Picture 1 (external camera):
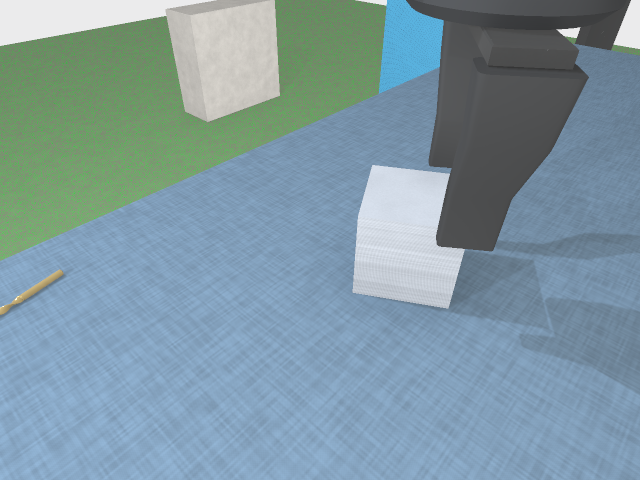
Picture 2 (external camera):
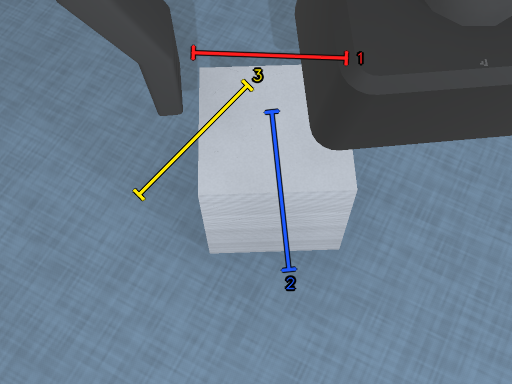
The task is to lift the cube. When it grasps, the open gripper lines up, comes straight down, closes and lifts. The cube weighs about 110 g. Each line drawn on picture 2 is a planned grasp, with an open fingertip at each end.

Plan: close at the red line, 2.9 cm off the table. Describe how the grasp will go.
The fingers miss it, and close on air.
